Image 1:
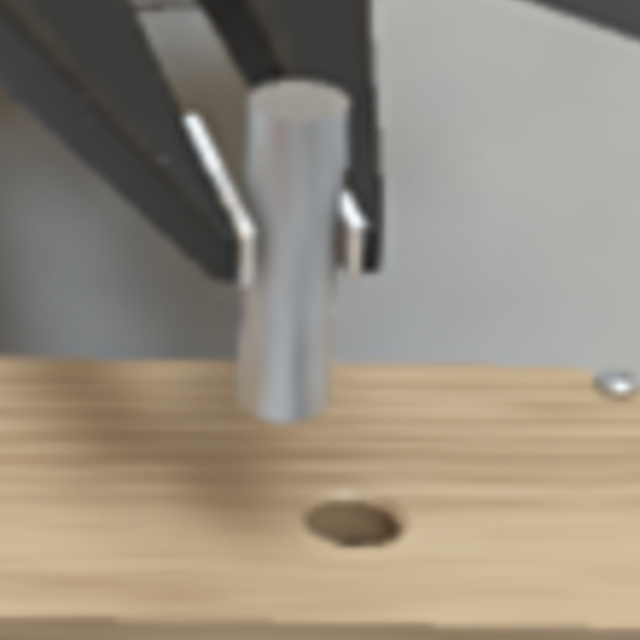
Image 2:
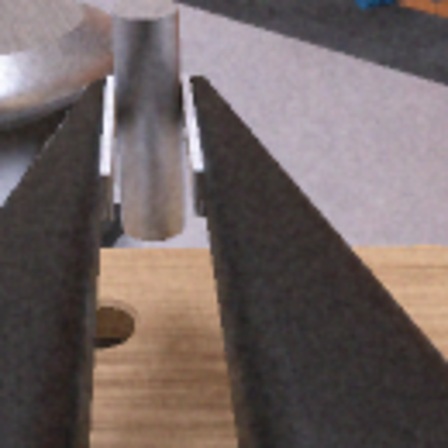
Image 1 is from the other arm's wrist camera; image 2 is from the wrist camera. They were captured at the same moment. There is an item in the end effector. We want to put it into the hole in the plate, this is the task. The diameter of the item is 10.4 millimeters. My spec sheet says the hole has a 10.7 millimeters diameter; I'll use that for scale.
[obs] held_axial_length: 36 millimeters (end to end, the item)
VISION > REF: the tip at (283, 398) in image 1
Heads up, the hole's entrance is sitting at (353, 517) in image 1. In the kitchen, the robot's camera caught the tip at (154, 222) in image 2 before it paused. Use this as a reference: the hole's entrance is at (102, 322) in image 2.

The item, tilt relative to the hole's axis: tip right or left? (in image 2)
Left
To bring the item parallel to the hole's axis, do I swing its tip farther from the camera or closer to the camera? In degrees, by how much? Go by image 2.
Closer, 2 degrees
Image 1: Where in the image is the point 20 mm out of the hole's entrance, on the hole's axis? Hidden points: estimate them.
(371, 366)
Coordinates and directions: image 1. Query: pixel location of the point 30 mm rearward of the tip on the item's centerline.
(295, 153)
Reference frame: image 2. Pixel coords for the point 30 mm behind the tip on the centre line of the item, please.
(146, 45)
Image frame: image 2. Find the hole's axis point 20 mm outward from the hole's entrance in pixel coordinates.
(91, 209)
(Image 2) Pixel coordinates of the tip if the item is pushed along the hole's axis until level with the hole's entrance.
(161, 316)
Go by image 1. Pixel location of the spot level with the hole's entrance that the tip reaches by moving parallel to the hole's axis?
(270, 523)
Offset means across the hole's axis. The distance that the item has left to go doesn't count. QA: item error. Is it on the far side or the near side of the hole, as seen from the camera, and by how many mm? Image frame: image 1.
Near side, 3.4 mm
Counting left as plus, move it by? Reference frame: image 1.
-9.2 mm
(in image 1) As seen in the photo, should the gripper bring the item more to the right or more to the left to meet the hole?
It should bring it more to the right.
